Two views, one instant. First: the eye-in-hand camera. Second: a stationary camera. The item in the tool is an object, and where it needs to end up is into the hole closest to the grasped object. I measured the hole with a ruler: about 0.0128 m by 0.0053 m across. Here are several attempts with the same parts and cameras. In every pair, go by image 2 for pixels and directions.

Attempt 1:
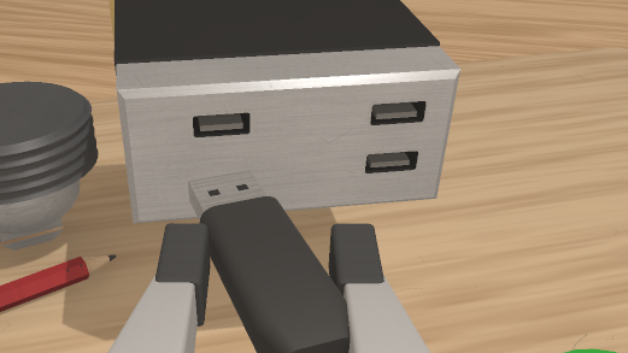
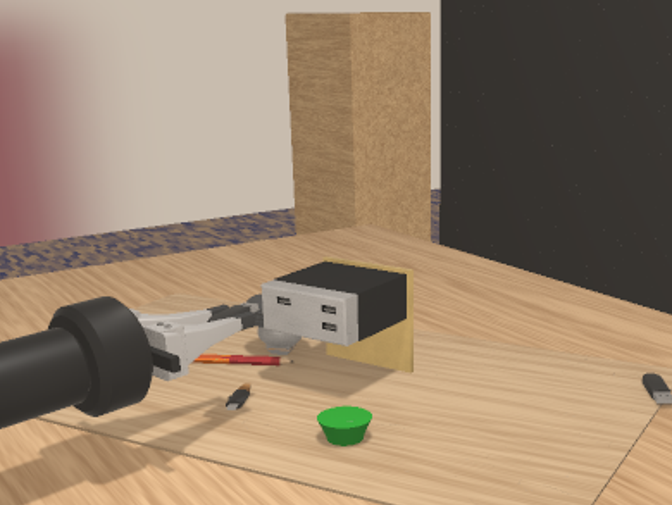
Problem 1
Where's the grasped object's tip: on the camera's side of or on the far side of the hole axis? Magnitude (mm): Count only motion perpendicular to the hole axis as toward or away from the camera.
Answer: 2 mm to the far side
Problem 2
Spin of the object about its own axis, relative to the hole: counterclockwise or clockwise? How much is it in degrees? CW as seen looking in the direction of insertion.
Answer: 1° counterclockwise

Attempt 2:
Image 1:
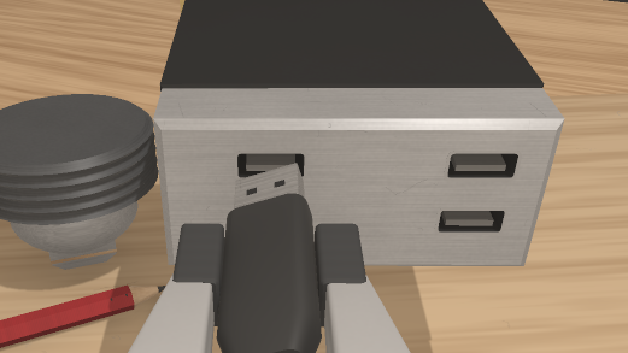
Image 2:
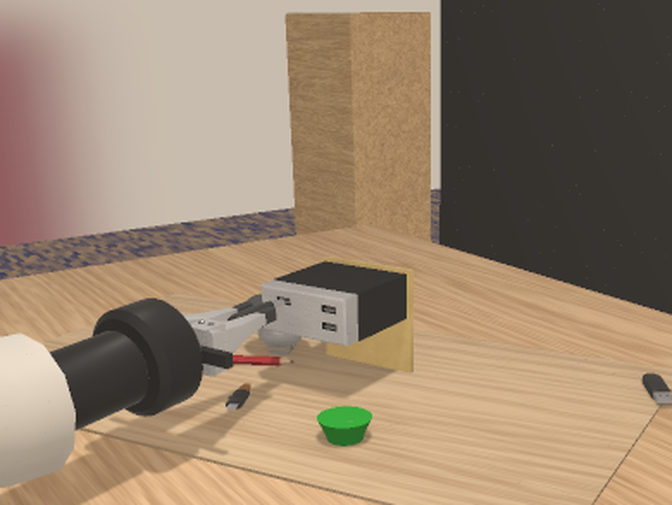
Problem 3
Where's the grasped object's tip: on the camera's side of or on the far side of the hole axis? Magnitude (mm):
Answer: 0 mm
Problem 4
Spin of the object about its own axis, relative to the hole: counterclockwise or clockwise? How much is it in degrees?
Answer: 19° counterclockwise

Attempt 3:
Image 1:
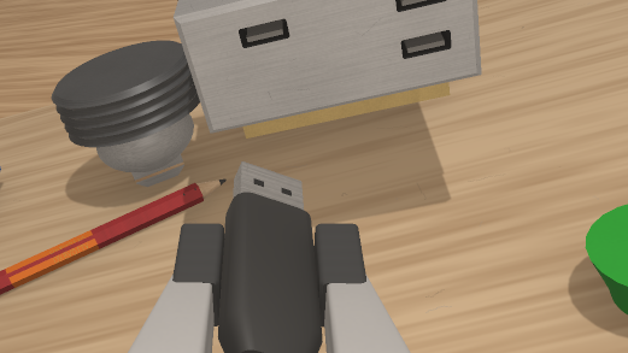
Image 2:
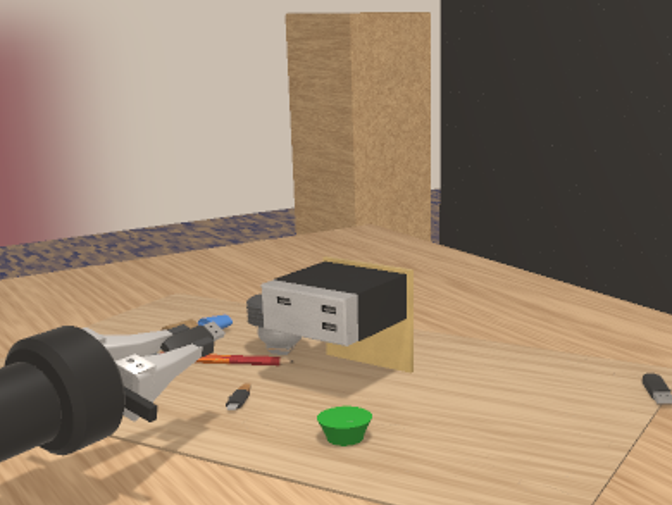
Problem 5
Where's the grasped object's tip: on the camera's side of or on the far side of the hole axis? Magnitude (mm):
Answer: 0 mm
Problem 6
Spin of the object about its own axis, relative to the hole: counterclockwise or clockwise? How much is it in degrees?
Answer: 35° clockwise
